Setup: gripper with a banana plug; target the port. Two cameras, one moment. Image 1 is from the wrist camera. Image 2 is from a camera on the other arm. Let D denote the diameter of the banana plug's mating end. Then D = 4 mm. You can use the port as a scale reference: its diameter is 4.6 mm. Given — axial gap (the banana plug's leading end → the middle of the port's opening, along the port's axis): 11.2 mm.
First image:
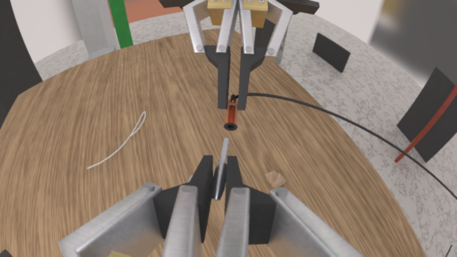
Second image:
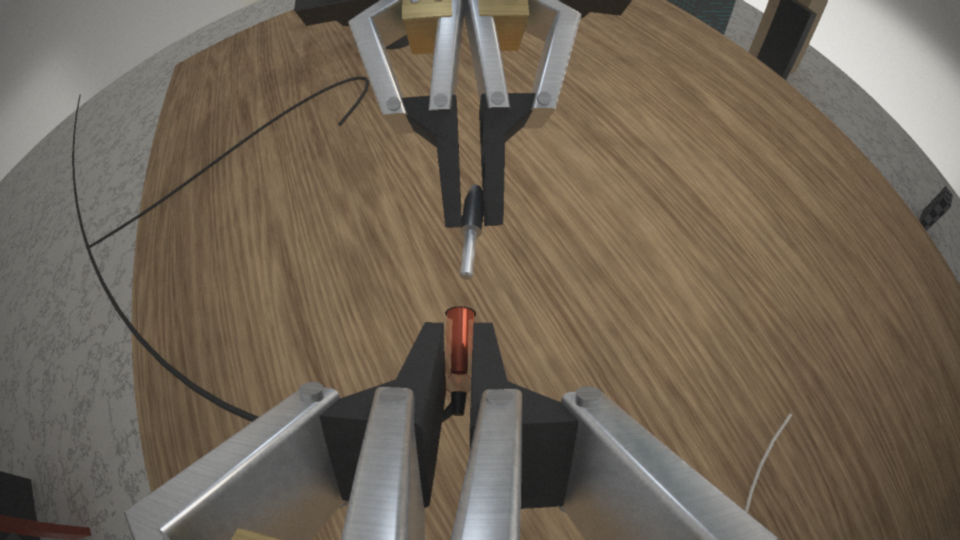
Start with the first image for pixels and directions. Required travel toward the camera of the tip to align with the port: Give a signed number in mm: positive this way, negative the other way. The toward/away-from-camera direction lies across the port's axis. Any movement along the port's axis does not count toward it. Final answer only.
-2

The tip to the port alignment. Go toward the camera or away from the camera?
Away

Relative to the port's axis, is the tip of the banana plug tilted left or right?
Right

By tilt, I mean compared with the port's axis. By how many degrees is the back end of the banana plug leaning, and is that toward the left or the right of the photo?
4°, toward the left.

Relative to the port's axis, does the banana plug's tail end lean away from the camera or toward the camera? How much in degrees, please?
Away, 1°

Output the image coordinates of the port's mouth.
[230, 126]

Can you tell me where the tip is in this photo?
[227, 138]

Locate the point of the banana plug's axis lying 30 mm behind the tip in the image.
[218, 184]

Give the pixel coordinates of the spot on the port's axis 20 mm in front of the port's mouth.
[228, 153]

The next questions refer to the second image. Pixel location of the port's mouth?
[460, 313]

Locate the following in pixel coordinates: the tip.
[466, 277]

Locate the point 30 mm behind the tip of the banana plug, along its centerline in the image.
[473, 206]

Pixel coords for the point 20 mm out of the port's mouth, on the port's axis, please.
[462, 258]

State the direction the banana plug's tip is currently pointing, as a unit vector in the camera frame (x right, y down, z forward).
[-0.07, 0.81, -0.58]

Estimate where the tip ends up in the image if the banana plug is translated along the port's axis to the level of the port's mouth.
[465, 309]

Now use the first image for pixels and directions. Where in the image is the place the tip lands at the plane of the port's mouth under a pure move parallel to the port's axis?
[228, 124]
